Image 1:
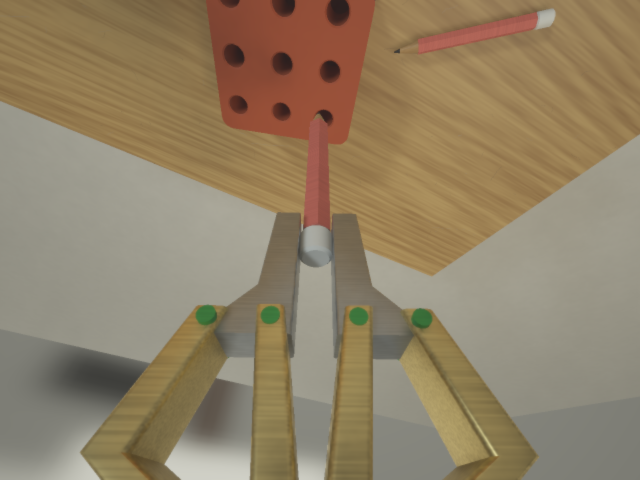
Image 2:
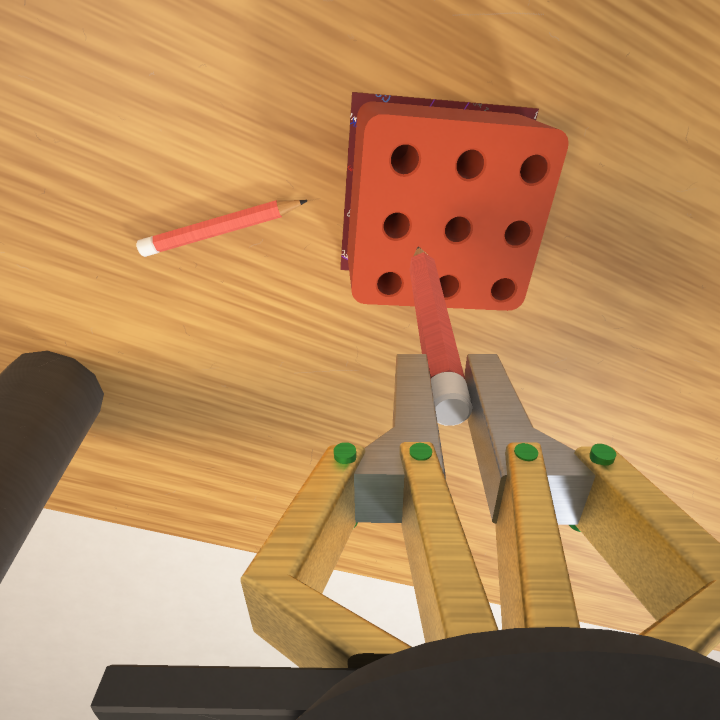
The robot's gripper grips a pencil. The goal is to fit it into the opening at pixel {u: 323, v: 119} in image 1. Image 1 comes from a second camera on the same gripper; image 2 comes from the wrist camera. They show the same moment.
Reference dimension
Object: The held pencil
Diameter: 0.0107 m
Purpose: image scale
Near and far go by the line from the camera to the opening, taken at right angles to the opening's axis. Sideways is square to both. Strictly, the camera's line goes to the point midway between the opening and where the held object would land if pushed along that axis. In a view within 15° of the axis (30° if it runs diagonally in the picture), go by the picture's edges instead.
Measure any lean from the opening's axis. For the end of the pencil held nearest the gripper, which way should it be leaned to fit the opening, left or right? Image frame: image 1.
left
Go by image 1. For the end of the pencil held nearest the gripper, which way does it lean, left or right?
right
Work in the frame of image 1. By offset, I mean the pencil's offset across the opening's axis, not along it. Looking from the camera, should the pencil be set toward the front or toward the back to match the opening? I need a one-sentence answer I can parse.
It should be set toward the back.
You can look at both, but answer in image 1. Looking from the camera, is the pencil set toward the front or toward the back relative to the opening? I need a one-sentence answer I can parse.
It is set toward the front.
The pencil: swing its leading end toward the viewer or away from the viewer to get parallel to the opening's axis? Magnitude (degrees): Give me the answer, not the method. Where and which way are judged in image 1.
2° toward
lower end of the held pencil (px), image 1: (318, 113)
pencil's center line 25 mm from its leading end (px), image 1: (318, 133)
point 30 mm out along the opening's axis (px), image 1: (320, 138)
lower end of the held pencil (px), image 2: (418, 247)
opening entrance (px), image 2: (405, 159)
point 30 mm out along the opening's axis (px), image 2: (414, 173)
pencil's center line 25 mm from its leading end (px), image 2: (423, 271)
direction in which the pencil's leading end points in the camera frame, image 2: [0.02, -0.56, 0.83]
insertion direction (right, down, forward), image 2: [-0.06, -0.54, 0.84]
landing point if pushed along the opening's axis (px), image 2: (402, 214)
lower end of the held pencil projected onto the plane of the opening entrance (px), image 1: (325, 82)
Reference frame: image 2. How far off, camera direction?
22.7 mm too far from the camera.
